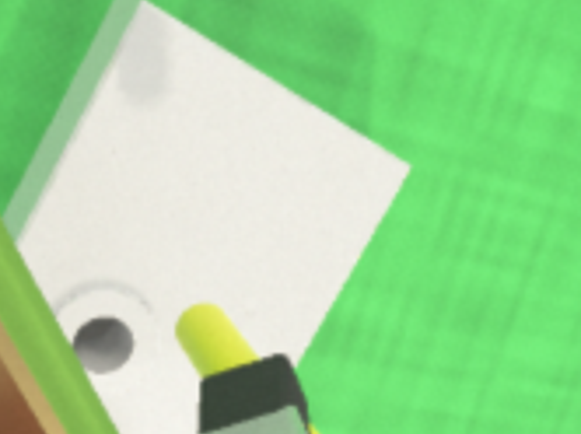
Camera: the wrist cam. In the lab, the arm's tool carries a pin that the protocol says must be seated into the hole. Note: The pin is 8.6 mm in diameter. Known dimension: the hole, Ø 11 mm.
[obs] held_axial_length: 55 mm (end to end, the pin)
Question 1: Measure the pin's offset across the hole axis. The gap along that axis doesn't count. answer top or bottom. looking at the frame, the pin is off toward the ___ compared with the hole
top
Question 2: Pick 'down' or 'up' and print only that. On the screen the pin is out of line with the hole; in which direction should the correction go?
down
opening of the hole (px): (103, 345)
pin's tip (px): (202, 328)
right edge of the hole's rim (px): (134, 341)
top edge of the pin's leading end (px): (201, 302)
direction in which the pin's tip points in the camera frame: [-0.36, -0.41, 0.84]
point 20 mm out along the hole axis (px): (126, 389)
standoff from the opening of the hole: 27 mm
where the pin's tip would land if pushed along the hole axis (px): (161, 277)
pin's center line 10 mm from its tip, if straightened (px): (220, 351)
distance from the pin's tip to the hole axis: 16 mm
